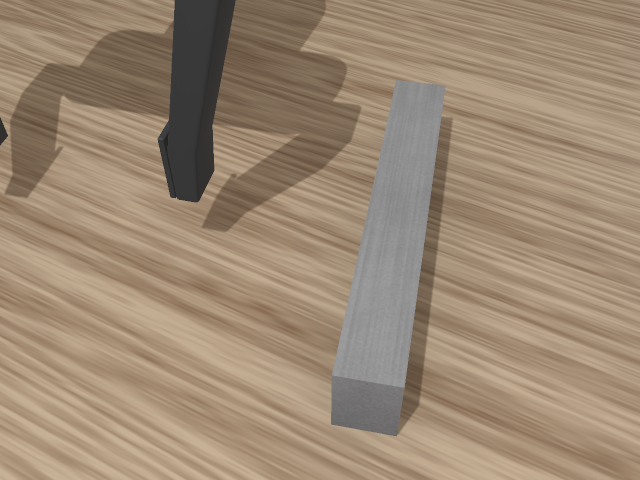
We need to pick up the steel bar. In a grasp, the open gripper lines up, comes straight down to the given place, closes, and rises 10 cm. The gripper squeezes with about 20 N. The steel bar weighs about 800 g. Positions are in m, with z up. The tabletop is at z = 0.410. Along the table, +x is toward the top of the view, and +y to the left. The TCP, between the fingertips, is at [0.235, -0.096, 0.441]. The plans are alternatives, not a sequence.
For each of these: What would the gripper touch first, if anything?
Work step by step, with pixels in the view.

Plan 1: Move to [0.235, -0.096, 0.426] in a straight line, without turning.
Path of the gripper's tip: [85, 165] to [95, 194]
Height above the table: 0.031 m to 0.016 m
Nothing is in the way.
Answer: Nothing

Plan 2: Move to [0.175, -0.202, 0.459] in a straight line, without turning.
Path of the gripper's tip: [85, 165] to [367, 251]
Height above the table: 0.031 m to 0.049 m
Nothing is in the way.
Answer: Nothing

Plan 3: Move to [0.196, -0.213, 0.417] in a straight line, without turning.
Path of the gripper's tip: [85, 165] to [390, 282]
Height above the table: 0.031 m to 0.007 m
After 0.061 m, a finger hits the steel bar at [368, 206].
Answer: The steel bar
